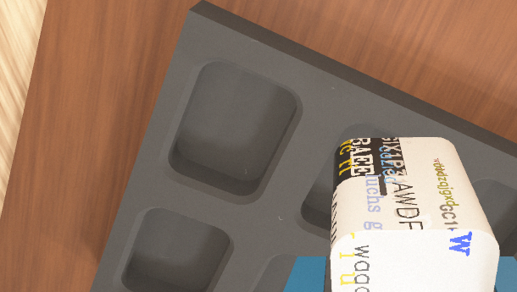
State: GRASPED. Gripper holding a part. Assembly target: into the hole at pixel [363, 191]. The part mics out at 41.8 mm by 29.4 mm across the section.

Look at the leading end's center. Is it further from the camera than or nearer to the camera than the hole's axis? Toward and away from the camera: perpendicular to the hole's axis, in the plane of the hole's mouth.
nearer
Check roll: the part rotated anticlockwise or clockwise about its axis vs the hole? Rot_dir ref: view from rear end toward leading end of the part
anticlockwise
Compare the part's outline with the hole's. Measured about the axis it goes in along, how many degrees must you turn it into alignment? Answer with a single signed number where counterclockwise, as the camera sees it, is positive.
-27 degrees
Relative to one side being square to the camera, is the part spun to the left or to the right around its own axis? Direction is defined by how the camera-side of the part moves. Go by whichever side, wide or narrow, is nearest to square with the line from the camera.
right
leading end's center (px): (393, 209)
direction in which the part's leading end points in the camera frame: [0.00, -0.40, 0.92]
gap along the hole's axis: 27.6 mm
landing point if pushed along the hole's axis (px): (384, 150)
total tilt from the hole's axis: 1°
